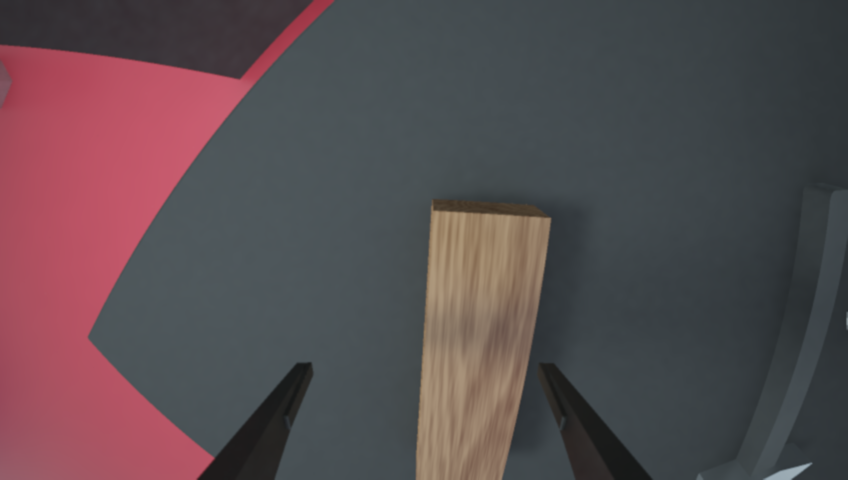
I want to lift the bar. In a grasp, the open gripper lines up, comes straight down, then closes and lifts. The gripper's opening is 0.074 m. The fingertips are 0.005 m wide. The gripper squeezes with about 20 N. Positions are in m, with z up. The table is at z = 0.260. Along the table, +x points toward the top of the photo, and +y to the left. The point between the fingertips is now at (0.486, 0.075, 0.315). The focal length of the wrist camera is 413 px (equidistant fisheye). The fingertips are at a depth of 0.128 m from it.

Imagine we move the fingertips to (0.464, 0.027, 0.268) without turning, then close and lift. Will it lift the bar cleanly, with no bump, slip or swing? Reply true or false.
false

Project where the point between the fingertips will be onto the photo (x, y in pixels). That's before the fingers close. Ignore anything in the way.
(530, 351)

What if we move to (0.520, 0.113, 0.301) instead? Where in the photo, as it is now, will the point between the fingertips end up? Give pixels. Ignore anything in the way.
(310, 257)

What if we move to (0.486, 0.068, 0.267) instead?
(441, 308)

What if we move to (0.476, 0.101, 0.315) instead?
(348, 393)
